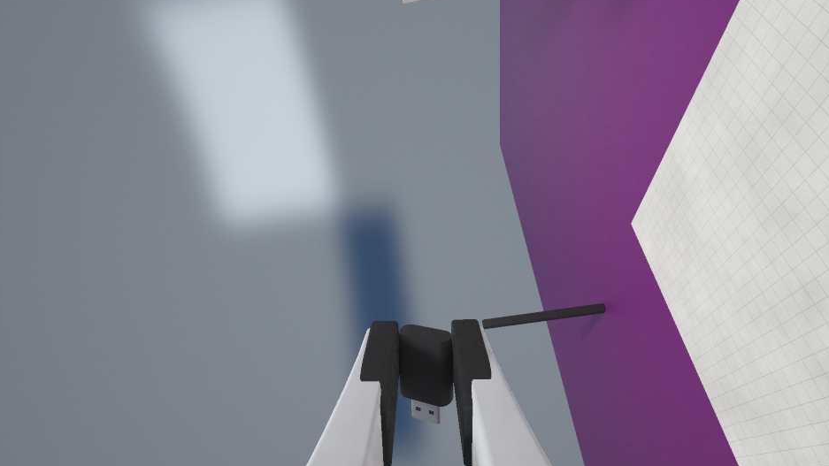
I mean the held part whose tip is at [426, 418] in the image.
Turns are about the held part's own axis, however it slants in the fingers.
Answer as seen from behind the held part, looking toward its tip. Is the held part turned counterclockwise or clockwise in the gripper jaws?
clockwise

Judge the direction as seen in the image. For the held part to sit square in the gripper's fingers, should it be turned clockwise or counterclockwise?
counterclockwise

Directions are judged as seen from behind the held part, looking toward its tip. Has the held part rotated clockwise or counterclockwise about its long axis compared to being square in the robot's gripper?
clockwise

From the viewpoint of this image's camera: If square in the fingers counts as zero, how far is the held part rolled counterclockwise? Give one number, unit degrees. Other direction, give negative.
-23

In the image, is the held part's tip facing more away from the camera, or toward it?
away
